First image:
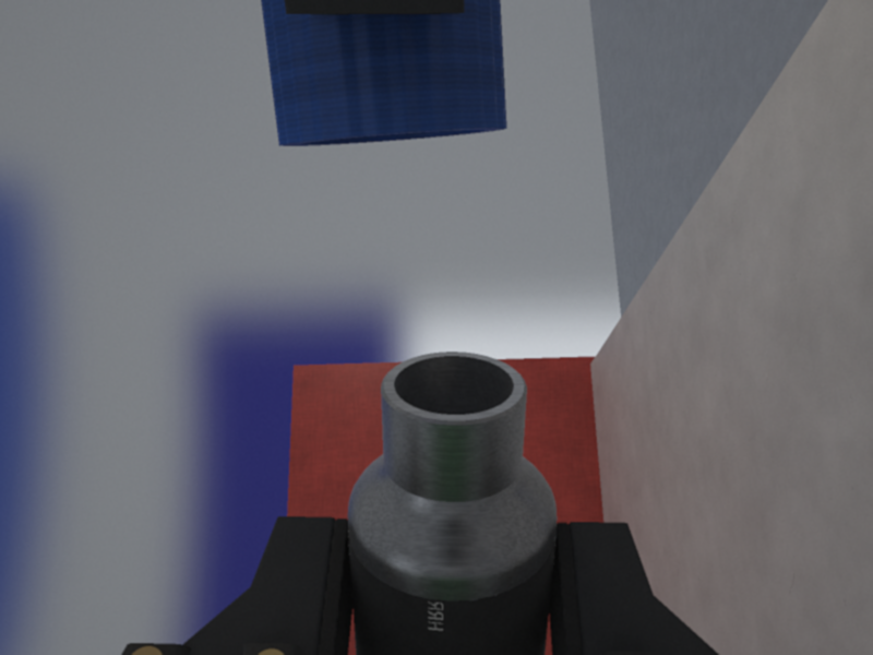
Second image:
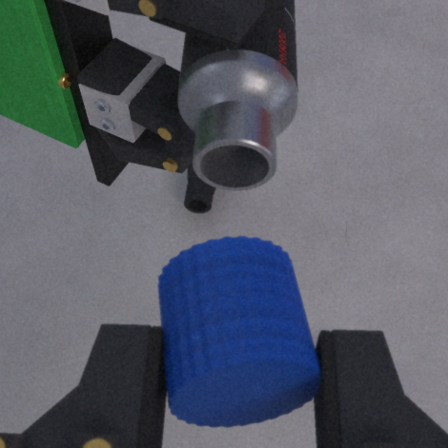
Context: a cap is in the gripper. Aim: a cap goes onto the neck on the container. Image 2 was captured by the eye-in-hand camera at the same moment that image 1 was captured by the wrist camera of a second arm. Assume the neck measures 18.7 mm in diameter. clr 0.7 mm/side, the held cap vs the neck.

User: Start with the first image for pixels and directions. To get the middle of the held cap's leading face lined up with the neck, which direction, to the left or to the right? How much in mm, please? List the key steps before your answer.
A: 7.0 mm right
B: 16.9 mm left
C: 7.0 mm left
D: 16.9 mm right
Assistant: Leading end at (393, 137), neck at (453, 383)
Gap along the axis ≈ 30.9 mm
Pushed straight on, it lands at (399, 384)
Its miss has a component of 54.4 px to the left
Scale that way ≈ 7.8 px/mm
Offset = 54.4 / 7.8 = 7.0 mm
Final answer: A
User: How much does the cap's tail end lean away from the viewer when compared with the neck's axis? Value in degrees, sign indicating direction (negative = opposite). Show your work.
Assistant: If it were straight, the cap would be seen about 80° from end-on
It's seen about 92° from end-on
Its tail end leans 92 - 80 = 12° away from the viewer, so its leading end points toward the viewer
Final answer: 12
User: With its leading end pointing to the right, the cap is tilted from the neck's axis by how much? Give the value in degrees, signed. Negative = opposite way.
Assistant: 4
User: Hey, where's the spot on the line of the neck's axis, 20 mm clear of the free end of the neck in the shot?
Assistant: (456, 233)
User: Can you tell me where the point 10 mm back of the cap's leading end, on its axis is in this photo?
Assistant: (385, 40)
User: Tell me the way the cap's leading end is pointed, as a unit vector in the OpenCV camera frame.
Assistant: [0.07, 0.97, 0.23]
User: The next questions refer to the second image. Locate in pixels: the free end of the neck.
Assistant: (234, 167)
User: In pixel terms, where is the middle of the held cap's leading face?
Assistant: (225, 277)
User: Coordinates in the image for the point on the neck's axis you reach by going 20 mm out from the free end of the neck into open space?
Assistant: (230, 245)
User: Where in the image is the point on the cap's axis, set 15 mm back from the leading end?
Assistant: (239, 353)
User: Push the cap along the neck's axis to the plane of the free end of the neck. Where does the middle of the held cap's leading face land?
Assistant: (232, 147)
